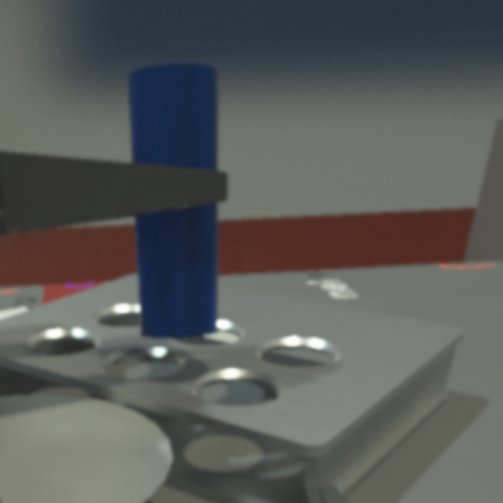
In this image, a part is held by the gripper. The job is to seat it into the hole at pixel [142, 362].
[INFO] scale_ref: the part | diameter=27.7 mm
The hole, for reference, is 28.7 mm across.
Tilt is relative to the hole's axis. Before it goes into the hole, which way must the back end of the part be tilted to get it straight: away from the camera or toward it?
The back end must be tilted 11.2° toward the camera.

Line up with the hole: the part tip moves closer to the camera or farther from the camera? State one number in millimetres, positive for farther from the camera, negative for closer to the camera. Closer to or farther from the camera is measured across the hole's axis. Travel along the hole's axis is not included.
10

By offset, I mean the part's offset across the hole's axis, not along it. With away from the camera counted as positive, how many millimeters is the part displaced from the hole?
-10 mm

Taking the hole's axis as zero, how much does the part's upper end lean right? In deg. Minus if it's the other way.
-1.1

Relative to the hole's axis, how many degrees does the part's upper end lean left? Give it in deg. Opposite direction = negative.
1.1

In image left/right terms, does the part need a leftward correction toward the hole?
Yes
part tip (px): (179, 333)
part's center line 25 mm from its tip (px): (177, 255)
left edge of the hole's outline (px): (104, 363)
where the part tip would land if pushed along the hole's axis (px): (179, 371)
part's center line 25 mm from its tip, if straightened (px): (178, 257)
